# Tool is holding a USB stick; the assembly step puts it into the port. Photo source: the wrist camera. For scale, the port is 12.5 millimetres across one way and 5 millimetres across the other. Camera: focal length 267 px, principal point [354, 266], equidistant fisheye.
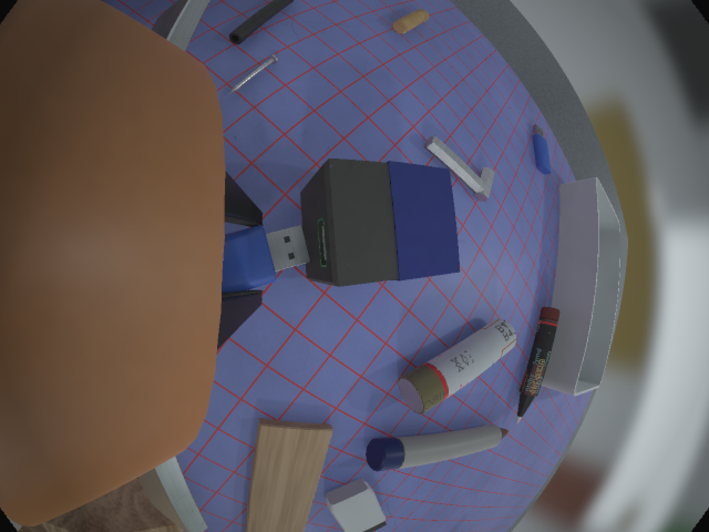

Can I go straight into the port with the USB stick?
No. Tilt the USB stick's back end 10° toward the top of the picture, pivoting on its tip. Shift the USB stick 11.9 mm to the near side. Then push it straight in.
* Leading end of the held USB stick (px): [304, 243]
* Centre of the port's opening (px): [322, 242]
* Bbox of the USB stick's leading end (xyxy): [299, 224, 311, 262]
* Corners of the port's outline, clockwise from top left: [318, 222], [322, 219], [326, 264], [321, 264]
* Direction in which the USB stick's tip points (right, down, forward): [0.88, -0.26, 0.39]
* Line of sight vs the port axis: 73°
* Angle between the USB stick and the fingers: 50°
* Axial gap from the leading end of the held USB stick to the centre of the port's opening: 2.3 mm
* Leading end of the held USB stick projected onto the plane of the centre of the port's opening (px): [311, 243]
